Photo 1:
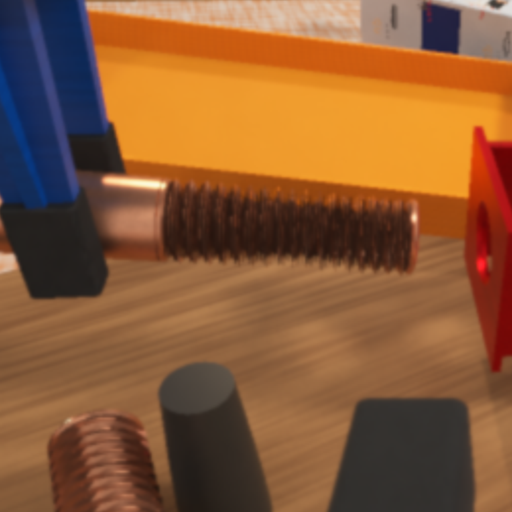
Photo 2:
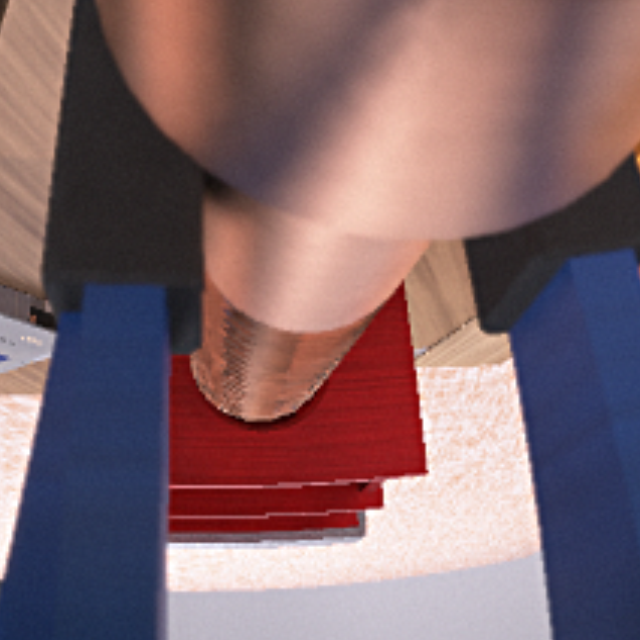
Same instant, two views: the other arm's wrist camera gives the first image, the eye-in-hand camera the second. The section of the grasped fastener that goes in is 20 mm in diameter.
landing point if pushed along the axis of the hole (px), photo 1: (486, 235)
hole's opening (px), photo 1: (483, 243)
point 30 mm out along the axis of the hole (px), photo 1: (368, 247)
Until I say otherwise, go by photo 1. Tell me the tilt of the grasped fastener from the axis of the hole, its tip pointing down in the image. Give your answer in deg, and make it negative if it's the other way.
6
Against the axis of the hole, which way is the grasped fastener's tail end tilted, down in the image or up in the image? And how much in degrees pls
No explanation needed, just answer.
up, 6 degrees
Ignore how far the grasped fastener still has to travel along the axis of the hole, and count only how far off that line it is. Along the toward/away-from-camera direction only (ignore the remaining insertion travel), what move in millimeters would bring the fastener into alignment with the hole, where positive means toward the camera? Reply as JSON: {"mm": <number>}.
{"mm": -4.5}
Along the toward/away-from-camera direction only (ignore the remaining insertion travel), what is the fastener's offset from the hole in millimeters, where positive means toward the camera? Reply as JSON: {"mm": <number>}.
{"mm": 4.5}
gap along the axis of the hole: 18.8 mm
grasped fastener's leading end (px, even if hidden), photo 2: (256, 359)
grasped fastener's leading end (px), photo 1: (413, 237)
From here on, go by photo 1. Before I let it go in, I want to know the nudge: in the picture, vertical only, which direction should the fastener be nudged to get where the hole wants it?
Down
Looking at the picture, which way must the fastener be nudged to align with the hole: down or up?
Down
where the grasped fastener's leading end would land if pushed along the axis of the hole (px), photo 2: (249, 393)
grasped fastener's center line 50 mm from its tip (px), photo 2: (297, 255)
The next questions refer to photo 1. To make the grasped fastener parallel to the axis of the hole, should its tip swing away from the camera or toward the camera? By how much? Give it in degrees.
toward, 3 degrees
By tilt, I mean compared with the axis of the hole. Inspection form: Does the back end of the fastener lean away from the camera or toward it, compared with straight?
The back end leans 3° toward the camera.
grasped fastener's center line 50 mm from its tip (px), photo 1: (199, 222)
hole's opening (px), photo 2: (263, 369)
